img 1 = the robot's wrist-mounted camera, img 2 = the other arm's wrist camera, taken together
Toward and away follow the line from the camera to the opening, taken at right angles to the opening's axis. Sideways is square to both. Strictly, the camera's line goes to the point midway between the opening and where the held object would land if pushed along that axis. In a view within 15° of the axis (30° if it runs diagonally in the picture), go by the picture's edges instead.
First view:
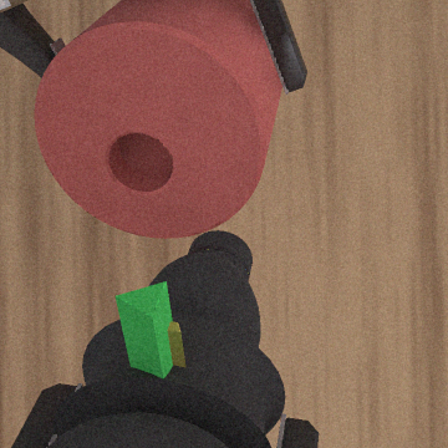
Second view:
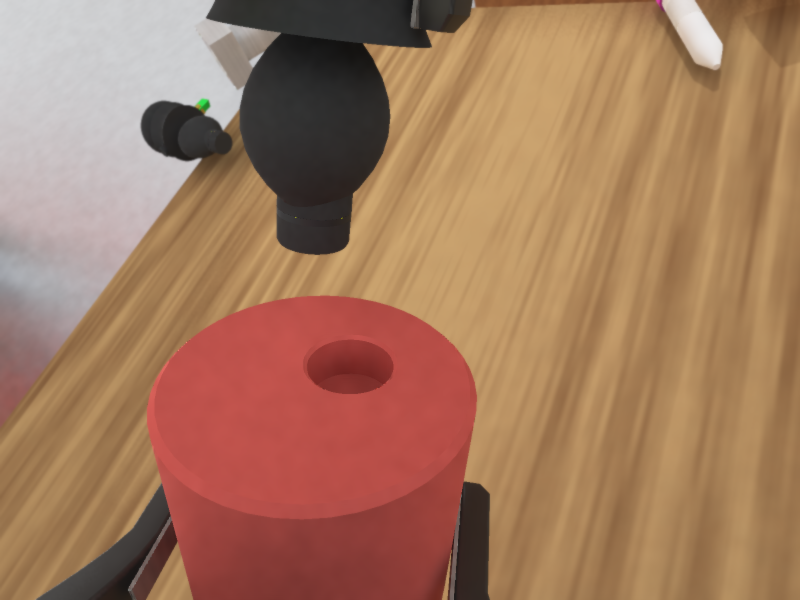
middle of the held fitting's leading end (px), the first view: (221, 254)
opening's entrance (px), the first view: (139, 164)
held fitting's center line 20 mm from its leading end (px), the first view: (197, 337)
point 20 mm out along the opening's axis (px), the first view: (105, 222)
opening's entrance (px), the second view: (350, 362)
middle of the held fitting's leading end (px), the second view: (313, 240)
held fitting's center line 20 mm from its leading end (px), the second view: (319, 108)
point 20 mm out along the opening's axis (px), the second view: (351, 228)
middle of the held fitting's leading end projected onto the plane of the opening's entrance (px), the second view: (314, 289)
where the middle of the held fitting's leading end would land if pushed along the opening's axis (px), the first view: (229, 227)

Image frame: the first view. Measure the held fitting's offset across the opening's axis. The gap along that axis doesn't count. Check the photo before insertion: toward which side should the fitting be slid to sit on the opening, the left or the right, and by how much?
The left, 19.6 mm

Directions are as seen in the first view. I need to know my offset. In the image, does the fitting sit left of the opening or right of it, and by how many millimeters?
Right of it, 19.6 mm

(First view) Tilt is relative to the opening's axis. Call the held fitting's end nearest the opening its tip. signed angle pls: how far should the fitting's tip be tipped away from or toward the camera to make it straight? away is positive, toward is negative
+5°

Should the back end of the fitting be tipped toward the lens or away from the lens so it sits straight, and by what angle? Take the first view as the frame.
Toward the lens, 5°

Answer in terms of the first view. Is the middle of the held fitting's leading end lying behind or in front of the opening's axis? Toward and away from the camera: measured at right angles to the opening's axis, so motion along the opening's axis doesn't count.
behind

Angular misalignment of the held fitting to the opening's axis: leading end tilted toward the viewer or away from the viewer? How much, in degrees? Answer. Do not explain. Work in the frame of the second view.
3 degrees toward
